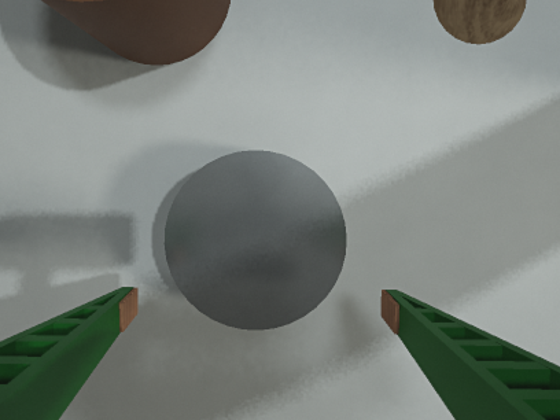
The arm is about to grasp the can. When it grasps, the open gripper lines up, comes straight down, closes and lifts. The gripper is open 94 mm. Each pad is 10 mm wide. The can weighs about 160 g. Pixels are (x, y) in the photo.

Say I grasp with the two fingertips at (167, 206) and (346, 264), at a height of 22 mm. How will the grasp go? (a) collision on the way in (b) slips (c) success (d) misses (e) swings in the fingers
c
